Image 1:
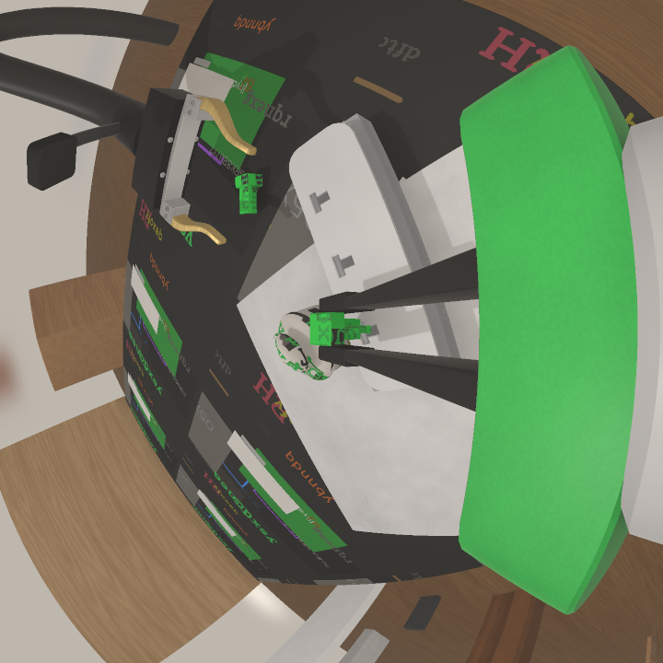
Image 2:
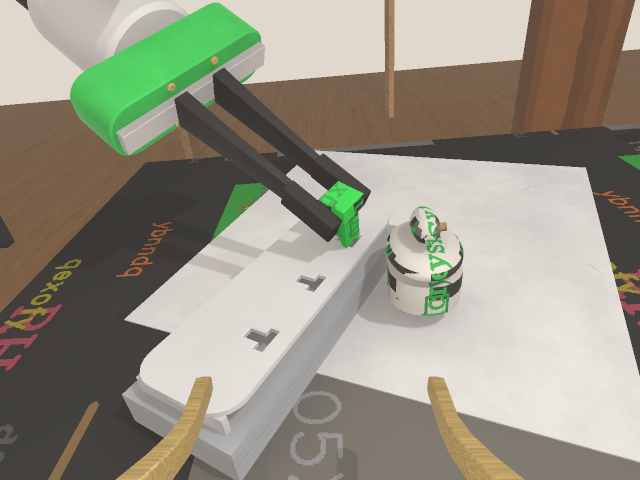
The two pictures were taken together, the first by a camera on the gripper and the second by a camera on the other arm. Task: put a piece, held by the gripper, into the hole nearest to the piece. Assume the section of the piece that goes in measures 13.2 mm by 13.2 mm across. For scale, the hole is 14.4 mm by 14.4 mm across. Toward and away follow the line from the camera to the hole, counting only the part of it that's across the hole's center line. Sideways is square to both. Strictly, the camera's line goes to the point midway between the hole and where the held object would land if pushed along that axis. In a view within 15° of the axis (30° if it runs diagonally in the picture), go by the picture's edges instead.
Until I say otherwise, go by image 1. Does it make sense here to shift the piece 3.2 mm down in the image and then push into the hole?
Not yet. Tilt the piece's rear end 19° down in the image and 5° toward the camera, pivoting on its tip. Roll it 13° counterclockwise, as seen from its rear end. Then make that move, and guide it straight in.
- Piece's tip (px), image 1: [363, 329]
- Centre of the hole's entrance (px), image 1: [368, 332]
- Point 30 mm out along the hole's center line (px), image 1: [343, 346]
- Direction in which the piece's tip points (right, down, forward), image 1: [0.73, 0.00, 0.68]
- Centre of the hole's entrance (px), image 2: [346, 238]
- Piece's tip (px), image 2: [344, 236]
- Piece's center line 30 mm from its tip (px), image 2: [341, 203]
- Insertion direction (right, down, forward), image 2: [0.09, 0.85, 0.53]
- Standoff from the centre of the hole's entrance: 3.5 mm
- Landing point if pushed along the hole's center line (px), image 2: [345, 241]
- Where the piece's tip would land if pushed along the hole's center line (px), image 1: [365, 327]
